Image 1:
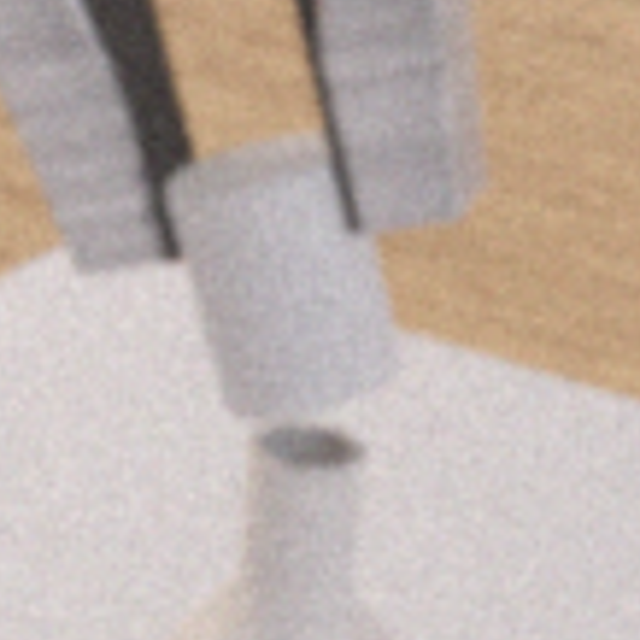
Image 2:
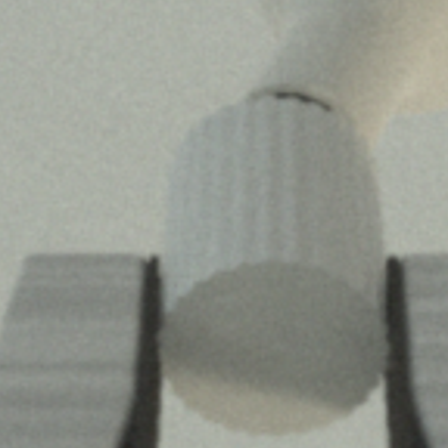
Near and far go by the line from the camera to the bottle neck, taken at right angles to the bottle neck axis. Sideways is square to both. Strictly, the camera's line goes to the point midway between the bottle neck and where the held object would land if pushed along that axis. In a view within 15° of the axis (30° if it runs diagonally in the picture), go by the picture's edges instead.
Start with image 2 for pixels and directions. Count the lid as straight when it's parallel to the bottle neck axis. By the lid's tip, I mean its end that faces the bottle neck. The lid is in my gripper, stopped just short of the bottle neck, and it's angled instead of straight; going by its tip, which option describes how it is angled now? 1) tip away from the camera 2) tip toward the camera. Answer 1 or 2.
1
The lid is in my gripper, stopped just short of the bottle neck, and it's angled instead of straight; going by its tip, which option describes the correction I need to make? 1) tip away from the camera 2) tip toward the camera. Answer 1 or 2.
2
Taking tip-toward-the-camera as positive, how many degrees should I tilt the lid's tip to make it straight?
9 degrees
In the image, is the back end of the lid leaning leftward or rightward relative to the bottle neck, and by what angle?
Rightward, 18°
